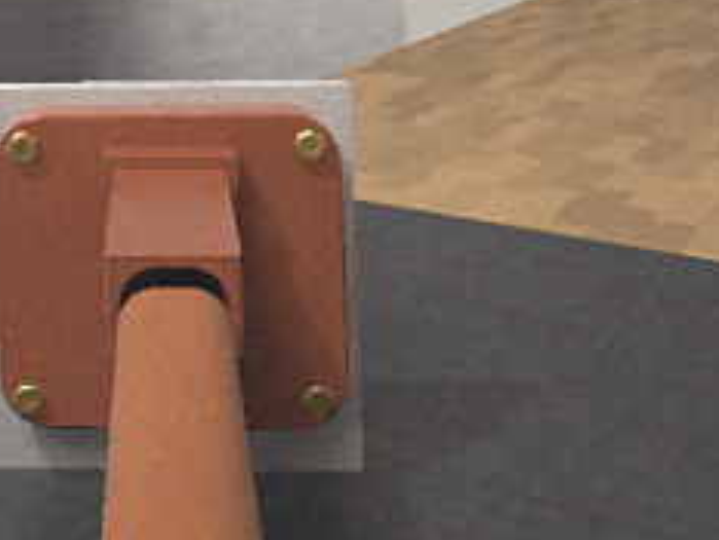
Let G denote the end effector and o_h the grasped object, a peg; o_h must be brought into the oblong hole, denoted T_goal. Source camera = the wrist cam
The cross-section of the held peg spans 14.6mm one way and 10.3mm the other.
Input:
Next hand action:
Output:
It's lined up and straight, so slide it straight in.
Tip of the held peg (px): [174, 328]
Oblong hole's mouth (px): [173, 306]
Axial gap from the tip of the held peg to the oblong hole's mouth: 7.5 mm
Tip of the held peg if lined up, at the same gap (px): [174, 328]
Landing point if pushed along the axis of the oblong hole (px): [173, 306]
